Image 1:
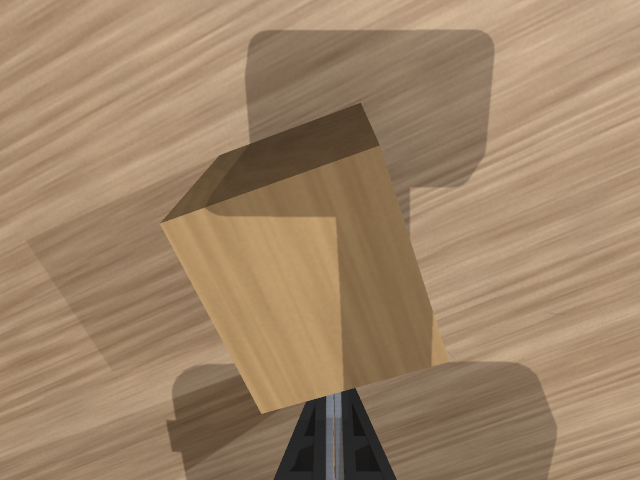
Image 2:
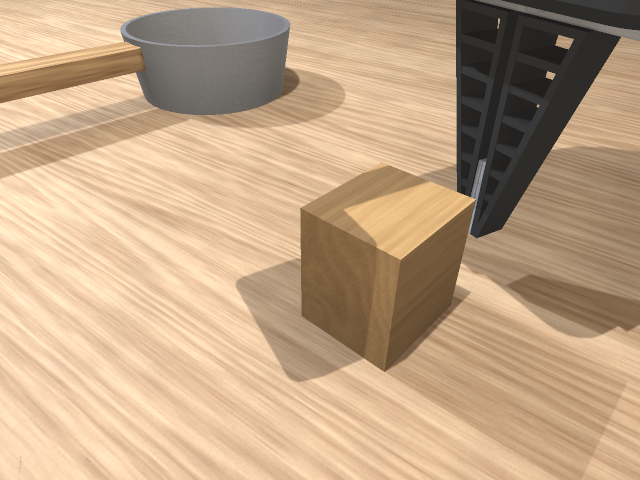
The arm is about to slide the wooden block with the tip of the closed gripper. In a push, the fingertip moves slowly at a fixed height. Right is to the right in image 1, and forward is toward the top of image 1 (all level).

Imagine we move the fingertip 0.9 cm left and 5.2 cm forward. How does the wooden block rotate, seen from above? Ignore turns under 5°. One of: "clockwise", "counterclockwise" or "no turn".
clockwise

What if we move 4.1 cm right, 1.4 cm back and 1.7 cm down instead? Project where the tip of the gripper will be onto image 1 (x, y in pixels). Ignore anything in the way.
(464, 404)

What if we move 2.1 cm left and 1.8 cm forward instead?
(250, 348)

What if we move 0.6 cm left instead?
(311, 405)

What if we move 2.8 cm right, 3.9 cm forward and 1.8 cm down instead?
(439, 244)

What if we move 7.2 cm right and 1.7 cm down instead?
(574, 367)
